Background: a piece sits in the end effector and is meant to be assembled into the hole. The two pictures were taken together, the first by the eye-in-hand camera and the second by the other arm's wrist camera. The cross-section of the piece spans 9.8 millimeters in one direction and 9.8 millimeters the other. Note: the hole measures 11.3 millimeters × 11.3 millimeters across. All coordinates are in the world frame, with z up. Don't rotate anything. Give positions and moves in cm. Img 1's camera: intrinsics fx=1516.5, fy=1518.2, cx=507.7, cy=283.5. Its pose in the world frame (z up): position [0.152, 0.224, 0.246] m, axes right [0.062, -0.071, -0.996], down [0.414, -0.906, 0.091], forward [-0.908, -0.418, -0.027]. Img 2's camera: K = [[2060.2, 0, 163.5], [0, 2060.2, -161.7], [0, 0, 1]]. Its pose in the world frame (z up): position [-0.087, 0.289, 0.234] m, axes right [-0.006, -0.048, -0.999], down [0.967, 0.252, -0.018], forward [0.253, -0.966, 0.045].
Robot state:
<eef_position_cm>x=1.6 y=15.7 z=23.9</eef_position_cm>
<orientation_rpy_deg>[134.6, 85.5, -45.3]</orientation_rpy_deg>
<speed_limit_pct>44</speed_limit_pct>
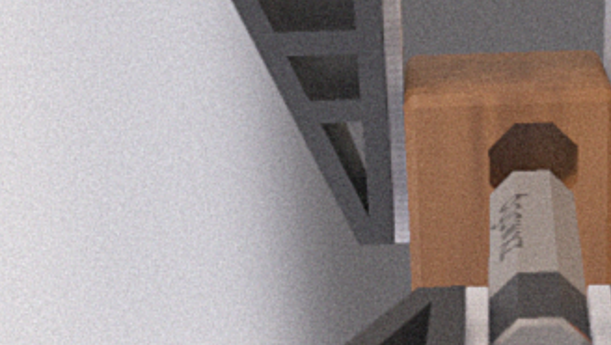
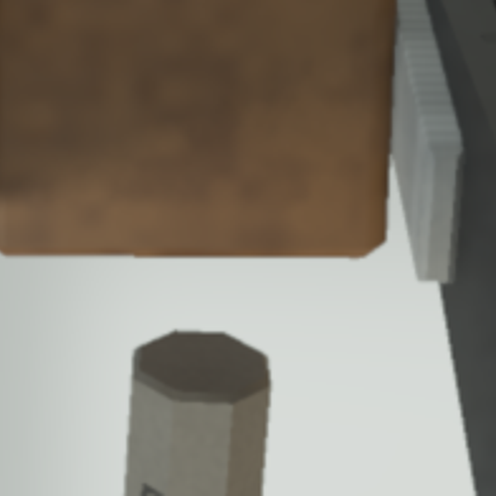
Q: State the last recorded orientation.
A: [134.6, 85.5, -45.3]
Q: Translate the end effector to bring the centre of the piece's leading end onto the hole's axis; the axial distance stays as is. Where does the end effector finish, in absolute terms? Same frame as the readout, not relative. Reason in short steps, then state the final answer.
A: Now at x=1.6 y=15.7 z=23.9
Move by x=0.0 y=0.1 z=-0.1
x: 1.6 + 0.0 = 1.6
y: 15.7 + 0.1 = 15.8
z: 23.9 - 0.1 = 23.8
So: x=1.6 y=15.8 z=23.8
